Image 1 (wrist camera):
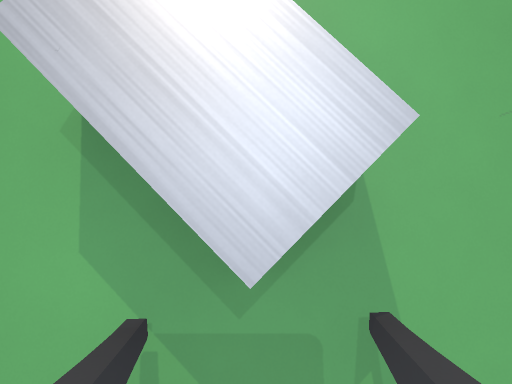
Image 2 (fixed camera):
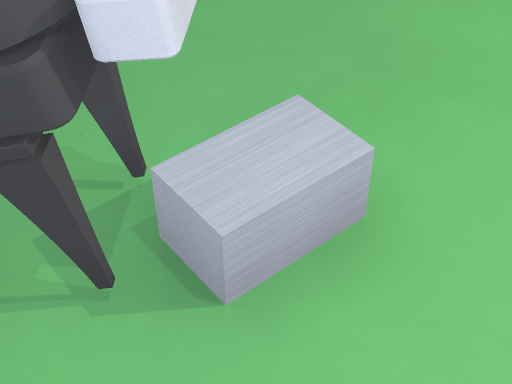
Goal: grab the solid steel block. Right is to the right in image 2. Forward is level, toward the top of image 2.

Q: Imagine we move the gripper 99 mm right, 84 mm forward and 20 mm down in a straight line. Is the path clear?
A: No.
